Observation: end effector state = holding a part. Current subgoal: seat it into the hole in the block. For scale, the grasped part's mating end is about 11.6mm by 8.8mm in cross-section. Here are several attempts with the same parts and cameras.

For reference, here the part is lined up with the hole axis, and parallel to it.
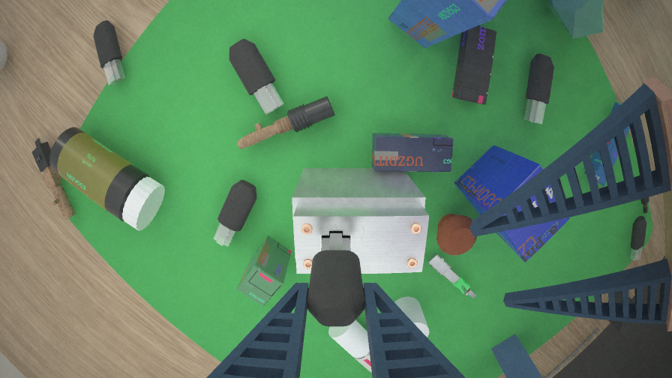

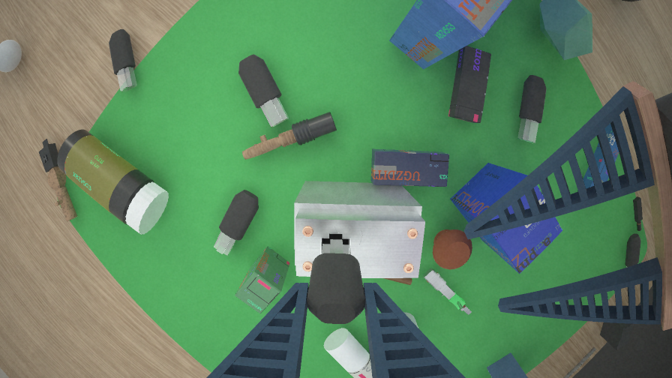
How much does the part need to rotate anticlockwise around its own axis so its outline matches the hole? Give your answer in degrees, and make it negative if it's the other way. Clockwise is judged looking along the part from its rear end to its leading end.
+1

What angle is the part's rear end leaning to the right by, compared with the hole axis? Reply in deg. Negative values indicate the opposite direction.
0
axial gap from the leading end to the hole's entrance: 5.6 mm
